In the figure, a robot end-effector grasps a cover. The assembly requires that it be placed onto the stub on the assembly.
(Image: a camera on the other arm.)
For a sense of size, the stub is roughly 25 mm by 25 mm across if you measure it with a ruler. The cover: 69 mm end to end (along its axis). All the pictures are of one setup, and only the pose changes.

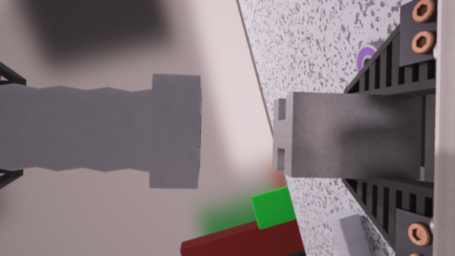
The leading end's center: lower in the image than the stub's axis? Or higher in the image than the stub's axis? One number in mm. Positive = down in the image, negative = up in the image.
0.0
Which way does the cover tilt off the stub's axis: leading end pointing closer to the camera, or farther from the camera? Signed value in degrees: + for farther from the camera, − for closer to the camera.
0.0
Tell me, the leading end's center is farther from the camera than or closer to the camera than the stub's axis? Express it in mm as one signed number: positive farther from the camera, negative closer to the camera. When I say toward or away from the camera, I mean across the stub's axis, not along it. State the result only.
0.0
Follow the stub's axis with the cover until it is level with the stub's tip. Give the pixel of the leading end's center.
(281, 134)

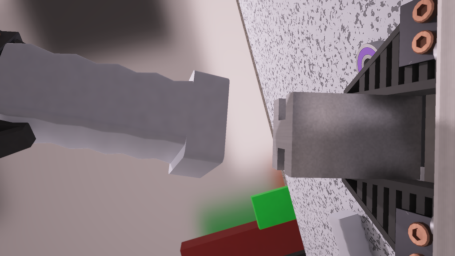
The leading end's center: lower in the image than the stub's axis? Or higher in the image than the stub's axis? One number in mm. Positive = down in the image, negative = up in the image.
-0.3
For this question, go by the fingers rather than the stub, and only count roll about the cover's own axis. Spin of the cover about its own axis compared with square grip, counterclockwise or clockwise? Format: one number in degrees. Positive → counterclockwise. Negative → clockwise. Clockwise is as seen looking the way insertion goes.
-27.8
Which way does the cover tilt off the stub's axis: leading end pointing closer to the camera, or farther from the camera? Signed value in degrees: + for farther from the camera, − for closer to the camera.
+12.9
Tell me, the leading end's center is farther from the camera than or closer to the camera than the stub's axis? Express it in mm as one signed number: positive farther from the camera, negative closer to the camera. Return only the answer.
+18.6
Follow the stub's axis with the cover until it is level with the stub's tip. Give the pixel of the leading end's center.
(269, 133)

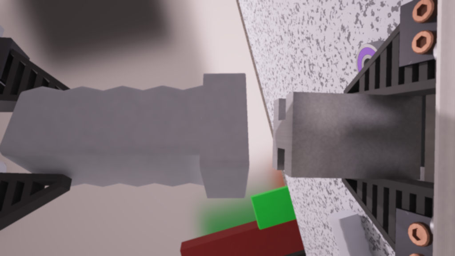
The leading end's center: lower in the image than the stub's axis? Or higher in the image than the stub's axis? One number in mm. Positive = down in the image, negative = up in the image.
+1.9
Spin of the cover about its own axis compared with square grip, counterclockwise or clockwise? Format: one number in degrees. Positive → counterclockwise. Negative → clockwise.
+7.2
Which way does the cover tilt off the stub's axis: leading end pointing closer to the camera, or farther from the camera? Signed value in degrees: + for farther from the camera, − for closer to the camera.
-4.7
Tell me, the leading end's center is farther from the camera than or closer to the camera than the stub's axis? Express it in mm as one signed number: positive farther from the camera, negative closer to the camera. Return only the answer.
+0.6
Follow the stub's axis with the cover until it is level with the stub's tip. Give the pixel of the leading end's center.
(280, 139)

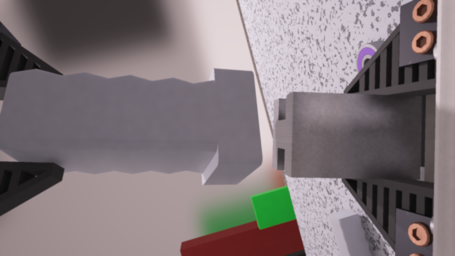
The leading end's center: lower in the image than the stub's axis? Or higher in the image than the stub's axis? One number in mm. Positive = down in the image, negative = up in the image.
-0.5
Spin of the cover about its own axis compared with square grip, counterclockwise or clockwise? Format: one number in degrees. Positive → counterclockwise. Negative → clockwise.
+0.2
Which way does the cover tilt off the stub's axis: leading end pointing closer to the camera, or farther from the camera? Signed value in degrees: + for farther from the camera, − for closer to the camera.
+9.0
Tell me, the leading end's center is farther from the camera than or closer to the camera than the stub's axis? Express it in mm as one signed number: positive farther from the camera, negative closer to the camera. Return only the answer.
+7.1
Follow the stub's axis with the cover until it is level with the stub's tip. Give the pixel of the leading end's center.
(276, 132)

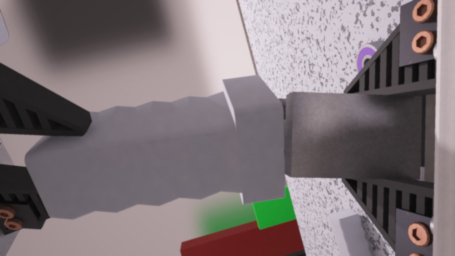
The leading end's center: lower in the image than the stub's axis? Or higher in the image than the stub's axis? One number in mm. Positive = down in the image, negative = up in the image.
-0.5
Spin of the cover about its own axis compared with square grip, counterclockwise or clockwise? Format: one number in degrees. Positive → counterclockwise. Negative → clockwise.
+18.3
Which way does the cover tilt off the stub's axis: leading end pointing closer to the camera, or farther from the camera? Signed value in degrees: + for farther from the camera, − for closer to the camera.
-0.3
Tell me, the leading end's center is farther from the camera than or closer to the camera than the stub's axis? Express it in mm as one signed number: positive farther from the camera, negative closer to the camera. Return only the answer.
+0.3
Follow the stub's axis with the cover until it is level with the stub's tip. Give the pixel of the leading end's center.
(281, 132)

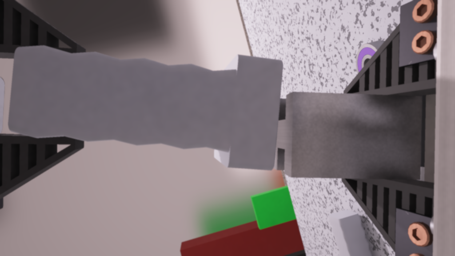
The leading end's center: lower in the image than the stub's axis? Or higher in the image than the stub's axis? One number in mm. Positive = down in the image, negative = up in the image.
-5.6
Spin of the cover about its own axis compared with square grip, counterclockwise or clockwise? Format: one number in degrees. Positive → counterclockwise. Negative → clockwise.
+1.1
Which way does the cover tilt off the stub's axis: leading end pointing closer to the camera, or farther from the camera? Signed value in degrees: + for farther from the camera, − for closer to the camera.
+5.6
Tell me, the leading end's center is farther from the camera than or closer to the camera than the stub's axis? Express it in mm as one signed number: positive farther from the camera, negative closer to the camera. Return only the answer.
+0.8
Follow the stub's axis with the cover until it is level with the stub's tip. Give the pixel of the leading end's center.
(281, 117)

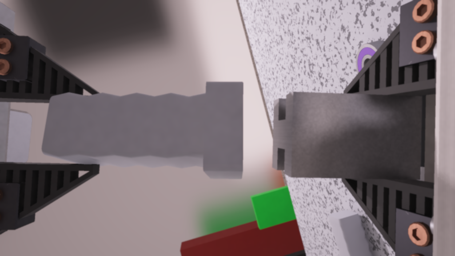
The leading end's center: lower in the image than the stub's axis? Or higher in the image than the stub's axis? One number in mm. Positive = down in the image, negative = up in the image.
+0.5
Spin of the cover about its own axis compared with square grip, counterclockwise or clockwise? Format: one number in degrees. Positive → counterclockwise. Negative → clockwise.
+10.6
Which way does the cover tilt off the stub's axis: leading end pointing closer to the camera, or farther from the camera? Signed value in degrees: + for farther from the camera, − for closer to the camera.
-6.2
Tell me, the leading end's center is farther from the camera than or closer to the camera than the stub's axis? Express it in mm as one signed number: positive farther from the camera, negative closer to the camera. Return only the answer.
+17.7
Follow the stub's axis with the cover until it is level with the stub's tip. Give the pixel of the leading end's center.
(270, 135)
